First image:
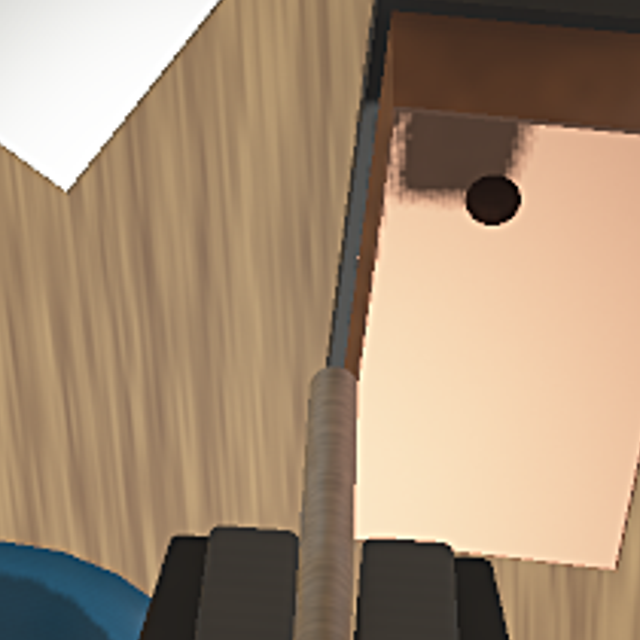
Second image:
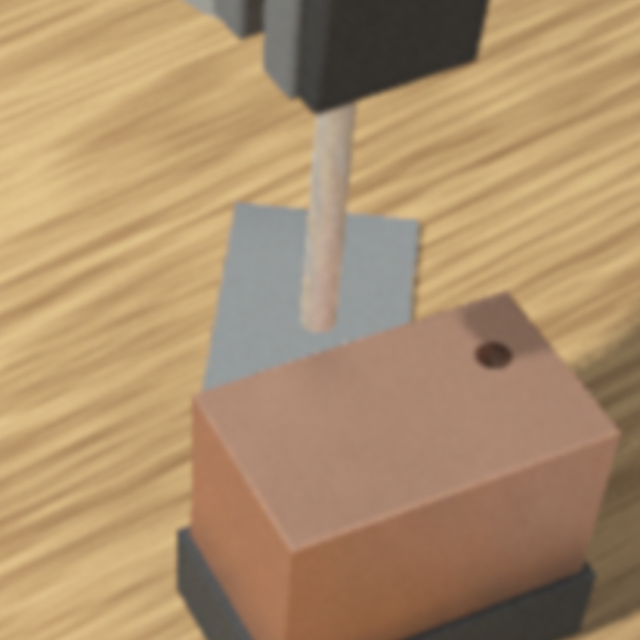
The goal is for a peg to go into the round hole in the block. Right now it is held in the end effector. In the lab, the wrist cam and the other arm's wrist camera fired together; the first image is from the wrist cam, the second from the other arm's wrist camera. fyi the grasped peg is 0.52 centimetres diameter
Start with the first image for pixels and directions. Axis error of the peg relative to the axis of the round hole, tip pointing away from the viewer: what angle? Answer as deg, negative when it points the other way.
0

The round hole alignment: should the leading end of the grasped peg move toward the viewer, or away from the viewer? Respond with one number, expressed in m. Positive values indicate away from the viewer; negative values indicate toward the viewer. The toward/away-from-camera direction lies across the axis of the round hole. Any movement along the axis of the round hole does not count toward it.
-0.019

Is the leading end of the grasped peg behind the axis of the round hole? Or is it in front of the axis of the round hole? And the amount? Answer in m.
0.019 m behind

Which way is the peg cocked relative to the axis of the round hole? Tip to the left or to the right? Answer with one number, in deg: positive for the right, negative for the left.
0

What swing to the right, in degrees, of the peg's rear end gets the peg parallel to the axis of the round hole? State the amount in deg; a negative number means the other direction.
0
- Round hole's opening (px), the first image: (493, 200)
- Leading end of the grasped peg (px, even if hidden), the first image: (333, 384)
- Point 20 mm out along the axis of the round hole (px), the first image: (502, 281)
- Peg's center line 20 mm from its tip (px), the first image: (329, 478)
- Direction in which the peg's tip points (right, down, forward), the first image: [0.14, -0.47, 0.87]
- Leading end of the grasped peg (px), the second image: (318, 323)
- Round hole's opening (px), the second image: (493, 355)
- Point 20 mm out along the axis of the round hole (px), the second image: (513, 252)
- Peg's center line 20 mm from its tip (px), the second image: (327, 217)
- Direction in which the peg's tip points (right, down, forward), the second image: [-0.01, 0.56, 0.83]
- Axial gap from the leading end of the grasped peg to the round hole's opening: 0.003 m
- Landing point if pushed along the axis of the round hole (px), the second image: (316, 338)
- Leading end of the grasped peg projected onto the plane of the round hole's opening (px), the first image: (334, 372)

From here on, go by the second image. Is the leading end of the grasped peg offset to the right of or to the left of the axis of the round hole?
Left
